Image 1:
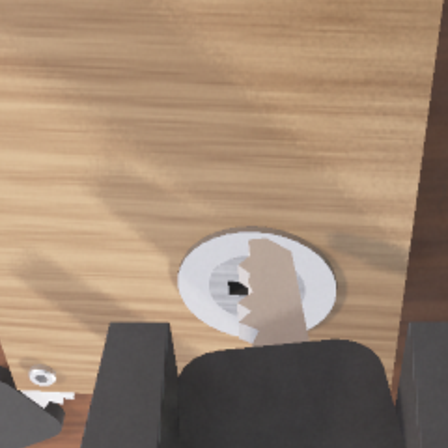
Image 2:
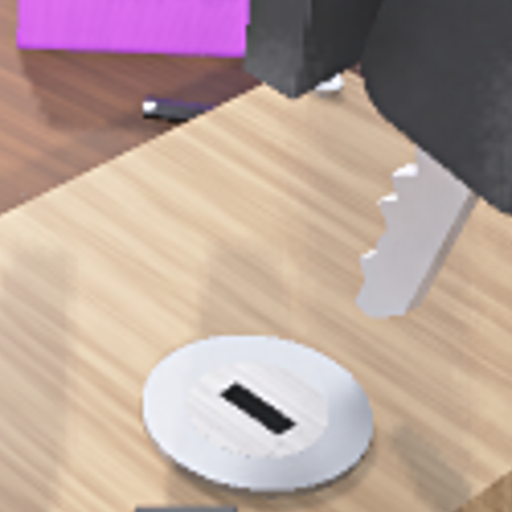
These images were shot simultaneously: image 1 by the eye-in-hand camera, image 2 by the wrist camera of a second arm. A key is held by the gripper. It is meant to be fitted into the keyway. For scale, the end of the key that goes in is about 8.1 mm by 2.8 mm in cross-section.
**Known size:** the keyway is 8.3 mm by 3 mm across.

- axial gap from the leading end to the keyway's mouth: 0.60 cm
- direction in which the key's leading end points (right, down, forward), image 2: [-0.21, 0.59, 0.78]
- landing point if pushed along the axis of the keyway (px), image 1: [261, 214]
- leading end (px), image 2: [371, 305]
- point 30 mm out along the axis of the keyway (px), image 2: [303, 150]
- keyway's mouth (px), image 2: [257, 409]
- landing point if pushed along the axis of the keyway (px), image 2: [361, 351]
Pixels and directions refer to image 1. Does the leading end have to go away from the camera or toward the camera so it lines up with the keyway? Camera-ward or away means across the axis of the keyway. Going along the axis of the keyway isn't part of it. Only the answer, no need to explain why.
away
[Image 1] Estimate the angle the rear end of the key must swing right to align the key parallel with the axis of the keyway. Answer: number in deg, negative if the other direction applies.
-10
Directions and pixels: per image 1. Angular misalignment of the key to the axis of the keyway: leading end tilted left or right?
left
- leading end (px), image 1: [257, 246]
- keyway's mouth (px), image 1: [256, 289]
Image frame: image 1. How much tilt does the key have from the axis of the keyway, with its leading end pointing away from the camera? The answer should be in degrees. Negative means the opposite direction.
5
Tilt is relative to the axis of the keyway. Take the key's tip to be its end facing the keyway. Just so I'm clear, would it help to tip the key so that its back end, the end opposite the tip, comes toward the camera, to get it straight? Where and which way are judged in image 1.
No
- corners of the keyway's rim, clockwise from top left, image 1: [227, 280], [285, 283], [285, 297], [228, 294]
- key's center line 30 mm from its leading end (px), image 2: [498, 60]
